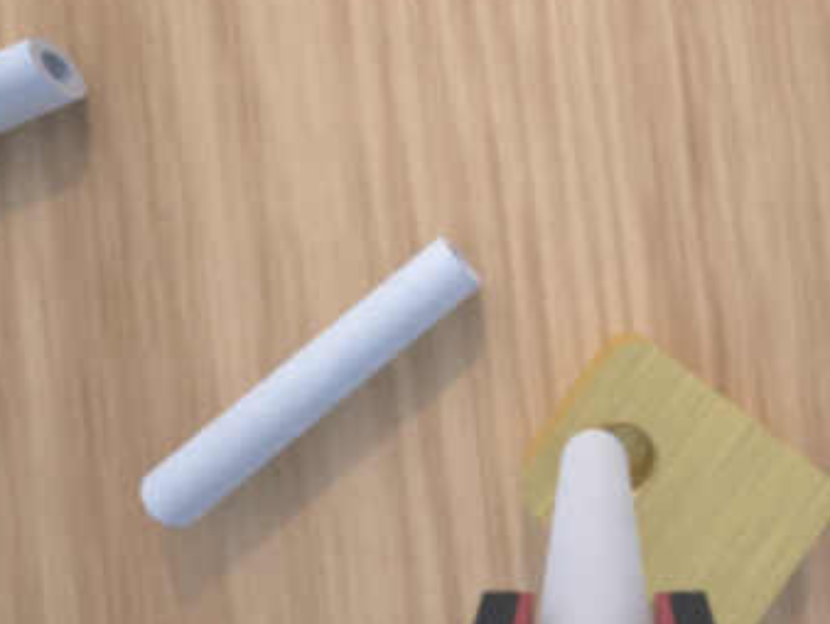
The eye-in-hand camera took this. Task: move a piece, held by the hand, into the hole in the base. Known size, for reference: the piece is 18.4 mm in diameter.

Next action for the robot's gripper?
Swing the piece's back end 5° to the right, pivoting on its leading end. Move the piece 7 mm to the right and 2 mm away from the viewer. Then push it straight in.
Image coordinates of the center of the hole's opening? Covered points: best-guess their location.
(620, 461)
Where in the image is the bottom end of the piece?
(594, 462)
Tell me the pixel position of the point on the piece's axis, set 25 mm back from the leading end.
(594, 503)
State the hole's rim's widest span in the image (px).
70
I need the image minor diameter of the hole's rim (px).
67
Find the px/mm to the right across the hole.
3.6
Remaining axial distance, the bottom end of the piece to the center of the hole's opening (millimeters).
1 mm
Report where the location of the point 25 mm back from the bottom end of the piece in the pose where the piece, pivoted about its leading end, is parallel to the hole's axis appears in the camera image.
(602, 499)
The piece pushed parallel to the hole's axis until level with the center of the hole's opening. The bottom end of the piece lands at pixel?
(593, 461)
